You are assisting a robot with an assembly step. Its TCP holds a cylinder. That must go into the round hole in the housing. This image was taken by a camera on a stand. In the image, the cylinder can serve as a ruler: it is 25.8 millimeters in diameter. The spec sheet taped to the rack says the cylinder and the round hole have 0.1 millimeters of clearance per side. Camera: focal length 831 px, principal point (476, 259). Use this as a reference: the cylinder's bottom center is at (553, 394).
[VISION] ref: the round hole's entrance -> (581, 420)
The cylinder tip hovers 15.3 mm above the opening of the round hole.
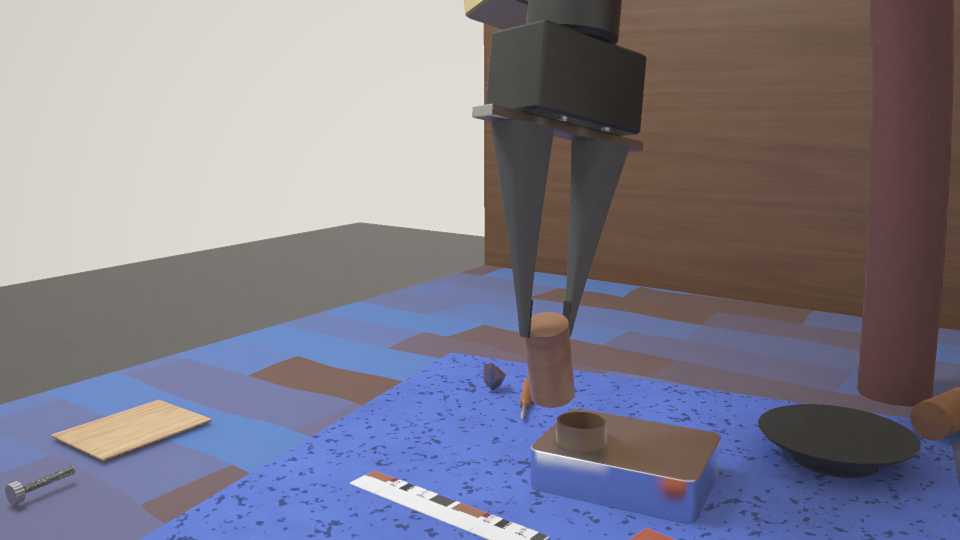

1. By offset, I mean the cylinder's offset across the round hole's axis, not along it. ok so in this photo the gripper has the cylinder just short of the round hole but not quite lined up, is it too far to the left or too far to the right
too far to the left
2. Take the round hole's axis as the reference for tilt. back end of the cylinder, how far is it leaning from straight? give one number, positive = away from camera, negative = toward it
-17°
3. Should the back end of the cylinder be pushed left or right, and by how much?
Right, 5°
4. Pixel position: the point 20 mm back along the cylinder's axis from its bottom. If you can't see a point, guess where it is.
(549, 365)
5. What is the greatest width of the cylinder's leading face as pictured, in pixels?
44
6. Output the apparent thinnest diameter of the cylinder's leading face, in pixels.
27
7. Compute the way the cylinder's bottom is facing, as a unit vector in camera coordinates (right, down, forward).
[0.13, 0.88, 0.45]
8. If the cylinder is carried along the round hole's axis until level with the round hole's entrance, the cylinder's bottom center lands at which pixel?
(552, 419)
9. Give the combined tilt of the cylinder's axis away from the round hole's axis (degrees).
18
